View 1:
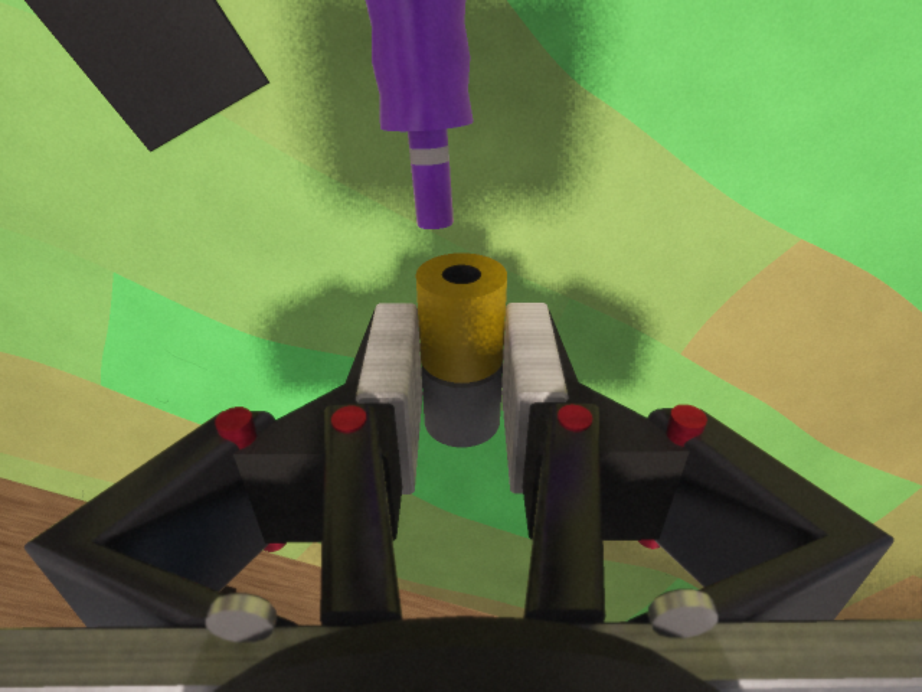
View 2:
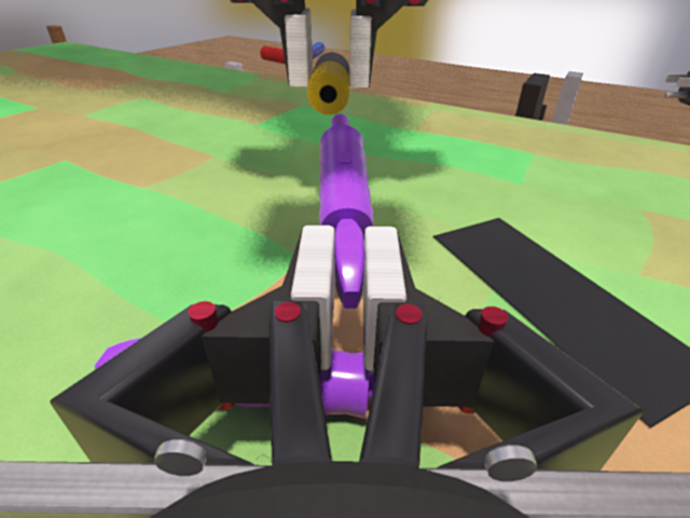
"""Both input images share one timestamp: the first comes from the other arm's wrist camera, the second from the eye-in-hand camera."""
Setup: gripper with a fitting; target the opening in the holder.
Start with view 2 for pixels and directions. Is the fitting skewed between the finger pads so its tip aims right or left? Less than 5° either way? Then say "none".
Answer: none

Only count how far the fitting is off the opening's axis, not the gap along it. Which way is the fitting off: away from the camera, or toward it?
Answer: away

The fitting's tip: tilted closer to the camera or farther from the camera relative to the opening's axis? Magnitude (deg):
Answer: 8.0° closer

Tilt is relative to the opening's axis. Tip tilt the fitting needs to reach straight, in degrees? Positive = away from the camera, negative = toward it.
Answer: +8.0°

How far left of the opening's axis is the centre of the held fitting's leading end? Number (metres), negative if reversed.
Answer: -0.0057

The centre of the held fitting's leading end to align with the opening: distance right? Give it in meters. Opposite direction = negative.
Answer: -0.0057
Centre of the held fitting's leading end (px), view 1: (435, 224)
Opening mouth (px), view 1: (461, 274)
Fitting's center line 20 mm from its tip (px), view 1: (425, 104)
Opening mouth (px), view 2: (328, 94)
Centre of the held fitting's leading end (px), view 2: (340, 121)
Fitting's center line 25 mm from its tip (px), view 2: (342, 157)
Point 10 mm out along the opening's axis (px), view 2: (326, 102)
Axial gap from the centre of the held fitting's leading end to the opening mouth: 0.0056 m
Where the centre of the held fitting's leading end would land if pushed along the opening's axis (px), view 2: (340, 116)
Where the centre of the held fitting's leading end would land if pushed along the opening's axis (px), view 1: (436, 252)

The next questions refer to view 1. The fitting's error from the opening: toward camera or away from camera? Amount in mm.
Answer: Away from camera, 8.5 mm.

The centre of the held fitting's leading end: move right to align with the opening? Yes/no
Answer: Yes

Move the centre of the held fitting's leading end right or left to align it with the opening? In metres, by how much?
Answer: 0.0045 m right
